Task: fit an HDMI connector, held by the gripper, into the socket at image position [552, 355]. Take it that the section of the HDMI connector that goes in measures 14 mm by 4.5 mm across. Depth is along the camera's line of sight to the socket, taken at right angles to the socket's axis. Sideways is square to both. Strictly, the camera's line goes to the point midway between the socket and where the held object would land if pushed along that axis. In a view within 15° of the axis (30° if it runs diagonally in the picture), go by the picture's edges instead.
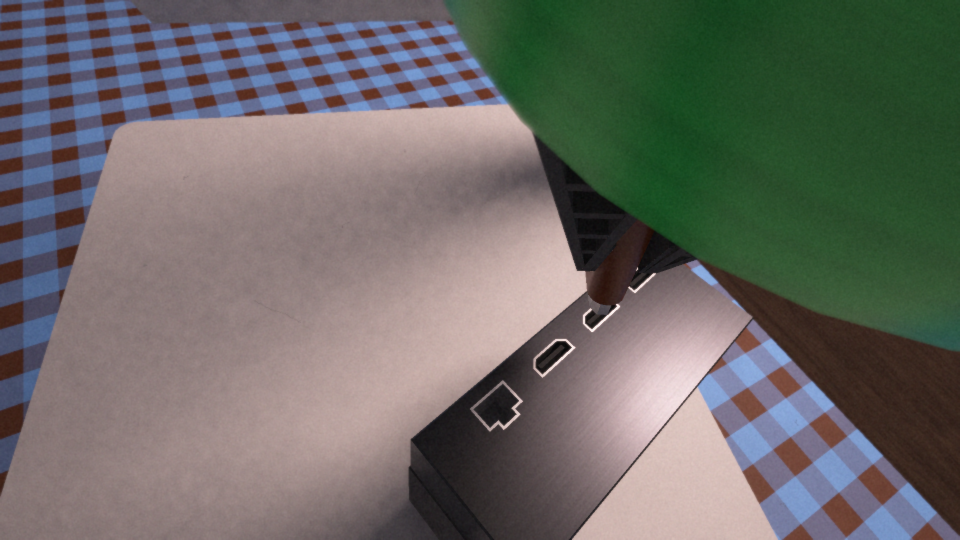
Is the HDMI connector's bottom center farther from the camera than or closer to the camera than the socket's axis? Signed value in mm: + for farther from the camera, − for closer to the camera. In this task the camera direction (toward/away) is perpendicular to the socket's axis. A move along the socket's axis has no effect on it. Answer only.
9.4

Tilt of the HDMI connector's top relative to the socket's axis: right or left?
Left

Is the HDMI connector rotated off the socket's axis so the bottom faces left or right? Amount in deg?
Right, 7°

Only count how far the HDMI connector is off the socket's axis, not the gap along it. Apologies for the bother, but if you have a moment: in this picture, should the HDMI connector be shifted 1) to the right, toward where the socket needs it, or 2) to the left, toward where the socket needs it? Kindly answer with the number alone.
2

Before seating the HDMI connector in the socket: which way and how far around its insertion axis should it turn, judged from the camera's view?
clockwise 43°

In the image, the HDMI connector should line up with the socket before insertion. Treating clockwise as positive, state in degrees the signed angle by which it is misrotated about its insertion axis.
-43°
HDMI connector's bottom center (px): (596, 292)
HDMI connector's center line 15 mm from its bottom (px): (608, 259)
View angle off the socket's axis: 30°
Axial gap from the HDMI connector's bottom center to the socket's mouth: 25.7 mm
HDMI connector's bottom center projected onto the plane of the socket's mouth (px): (569, 336)
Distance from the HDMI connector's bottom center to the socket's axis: 9.5 mm
